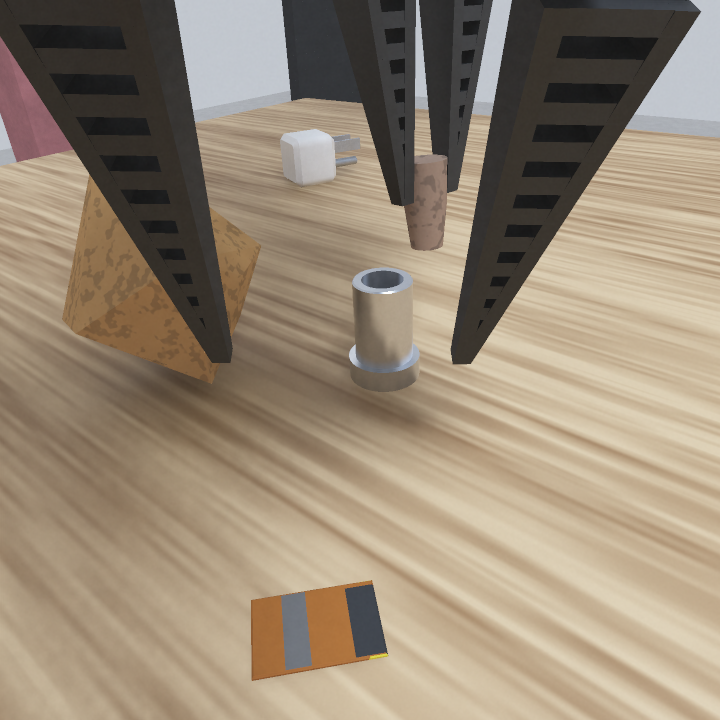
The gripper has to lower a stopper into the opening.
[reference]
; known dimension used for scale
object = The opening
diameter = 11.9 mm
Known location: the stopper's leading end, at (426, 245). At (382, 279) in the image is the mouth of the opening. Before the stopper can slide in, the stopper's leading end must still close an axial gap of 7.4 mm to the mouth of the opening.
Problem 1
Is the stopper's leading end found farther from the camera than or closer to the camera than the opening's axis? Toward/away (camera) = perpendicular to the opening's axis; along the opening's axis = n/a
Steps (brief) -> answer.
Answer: Lower end at (426, 245), opening at (382, 279)
Gap along the axis ≈ 7.4 mm
Pushed straight in, it lands at (426, 270)
Its miss has a component of 8.5 px farther from the camera
Scale that way ≈ 1.47 px/mm
Offset = 8.5 / 1.47 = 5.8 mm
So: Farther
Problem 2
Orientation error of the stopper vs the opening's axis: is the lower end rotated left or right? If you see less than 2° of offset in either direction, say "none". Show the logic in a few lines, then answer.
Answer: Lower end at (426, 245)
20 mm back along its center line: (424, 171)
If it were straight, that would be at (428, 172)
The difference has a component of 4.0 px left
At about 3.85 px/mm, that's 4.0 / 3.85 = 1.0 mm
Its top leans asin(1.0 / 20) = 3° that way, so its lower end points right
So: Right
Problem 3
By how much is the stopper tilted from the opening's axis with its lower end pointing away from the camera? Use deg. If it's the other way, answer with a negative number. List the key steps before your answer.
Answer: Lower end at (426, 245)
20 mm back along its center line: (424, 171)
If it were straight, that would be at (428, 172)
The difference has a component of 1.4 px farther from the camera
At about 1.04 px/mm, that's 1.4 / 1.04 = 1.3 mm
Its top leans asin(1.3 / 20) = 4° that way, so its lower end points closer to the camera
So: -4
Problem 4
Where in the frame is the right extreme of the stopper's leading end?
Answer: (442, 244)
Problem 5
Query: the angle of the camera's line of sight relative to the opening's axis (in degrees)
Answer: 65
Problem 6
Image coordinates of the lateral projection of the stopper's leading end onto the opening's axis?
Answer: (381, 254)
